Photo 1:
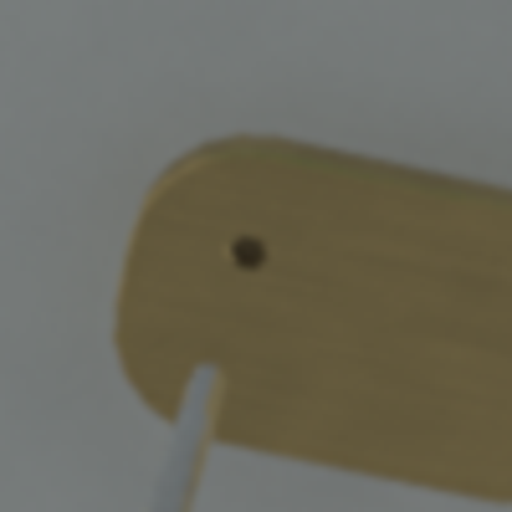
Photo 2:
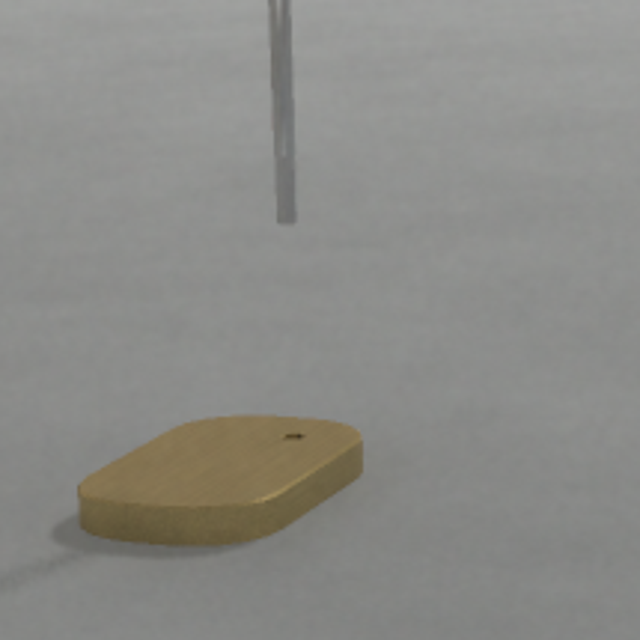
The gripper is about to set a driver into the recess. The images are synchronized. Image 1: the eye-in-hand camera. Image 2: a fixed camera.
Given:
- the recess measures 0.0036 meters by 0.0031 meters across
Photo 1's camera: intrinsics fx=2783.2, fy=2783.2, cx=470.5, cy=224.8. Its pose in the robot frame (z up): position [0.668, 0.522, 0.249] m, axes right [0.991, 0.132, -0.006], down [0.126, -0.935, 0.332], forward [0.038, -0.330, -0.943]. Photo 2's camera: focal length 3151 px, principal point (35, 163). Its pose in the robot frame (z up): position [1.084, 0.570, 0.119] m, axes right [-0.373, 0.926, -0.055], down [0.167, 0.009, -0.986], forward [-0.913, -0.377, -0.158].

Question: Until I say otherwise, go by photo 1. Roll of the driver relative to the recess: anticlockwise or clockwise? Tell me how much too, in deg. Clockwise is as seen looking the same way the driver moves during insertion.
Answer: Hard to tell from this view: probably between 18 degrees clockwise and 18 degrees anticlockwise. A closer look or another angle would help.
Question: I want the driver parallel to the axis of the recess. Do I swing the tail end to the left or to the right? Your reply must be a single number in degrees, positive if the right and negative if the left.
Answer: +1
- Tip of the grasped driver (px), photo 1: (208, 379)
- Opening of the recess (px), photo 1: (248, 253)
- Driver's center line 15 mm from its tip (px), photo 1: (186, 453)
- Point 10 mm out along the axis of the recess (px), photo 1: (239, 292)
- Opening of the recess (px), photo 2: (293, 436)
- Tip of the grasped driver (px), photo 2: (287, 223)
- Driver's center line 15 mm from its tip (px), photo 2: (283, 120)
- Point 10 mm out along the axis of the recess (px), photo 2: (290, 369)
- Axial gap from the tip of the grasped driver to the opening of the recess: 31.4 mm
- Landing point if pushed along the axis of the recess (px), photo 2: (296, 435)
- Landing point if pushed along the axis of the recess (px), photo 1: (240, 250)
